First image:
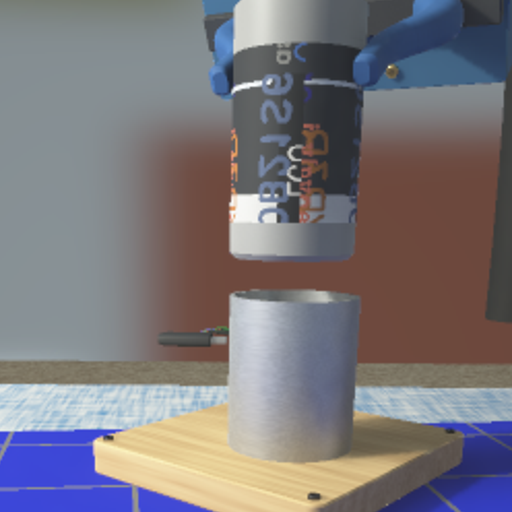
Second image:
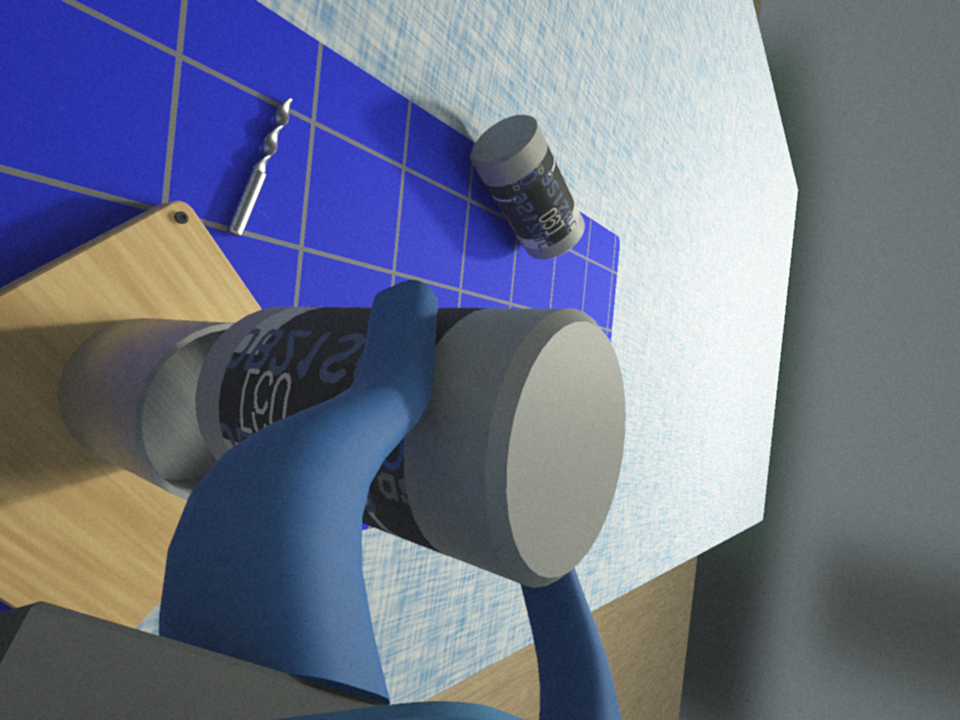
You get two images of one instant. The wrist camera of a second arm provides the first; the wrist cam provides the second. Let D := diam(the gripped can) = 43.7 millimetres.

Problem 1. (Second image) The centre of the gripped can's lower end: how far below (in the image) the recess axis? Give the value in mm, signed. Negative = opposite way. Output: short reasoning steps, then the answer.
Leading end at (281, 393), recess at (236, 413)
Gap along the axis ≈ 14.0 mm
Pushed straight in, it lands at (251, 387)
Its miss has a component of 29.0 px toward the top of the picture
Scale that way ≈ 3.81 px/mm
Offset = 29.0 / 3.81 = 7.6 mm
So: -7.6
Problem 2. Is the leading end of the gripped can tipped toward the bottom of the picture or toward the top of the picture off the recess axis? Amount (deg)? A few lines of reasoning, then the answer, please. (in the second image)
Leading end at (281, 393)
50 mm back along its center line: (425, 419)
If it were straight, that would be at (425, 421)
The difference has a component of 1.5 px toward the top of the picture
At about 5.16 px/mm, that's 1.5 / 5.16 = 0.3 mm
Its back end leans asin(0.3 / 50) = 0° that way
So: 0°
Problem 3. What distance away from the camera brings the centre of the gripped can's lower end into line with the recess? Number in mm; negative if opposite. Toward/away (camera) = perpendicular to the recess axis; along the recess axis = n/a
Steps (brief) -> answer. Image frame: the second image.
The second image: leading end at (281, 393), recess at (236, 413)
The first image: leading end at (291, 258), recess at (294, 295)
Let g be the gap along the axis, d the offset away from the second image's camera, and s the offset downward in the second image
s ≈ -7.6 mm
In the second image it looks 8.1 mm out along the axis: 0.49 g + 0.87 d + 0.04 s = 8.1
In the first image it looks 13.2 mm out along the axis: 1.0 g + 0.1 s = 13.2
Solving: g = 14.0 mm, d = 1.8 mm
So: -1.8
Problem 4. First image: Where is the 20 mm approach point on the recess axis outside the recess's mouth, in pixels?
(296, 240)
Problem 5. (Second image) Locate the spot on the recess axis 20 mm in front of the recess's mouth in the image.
(279, 424)
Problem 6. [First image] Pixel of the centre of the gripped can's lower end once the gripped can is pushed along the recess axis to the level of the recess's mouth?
(289, 297)
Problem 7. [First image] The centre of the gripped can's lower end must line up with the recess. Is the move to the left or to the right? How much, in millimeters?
right, 1.8 mm
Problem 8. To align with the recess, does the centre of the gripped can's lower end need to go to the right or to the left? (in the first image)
right
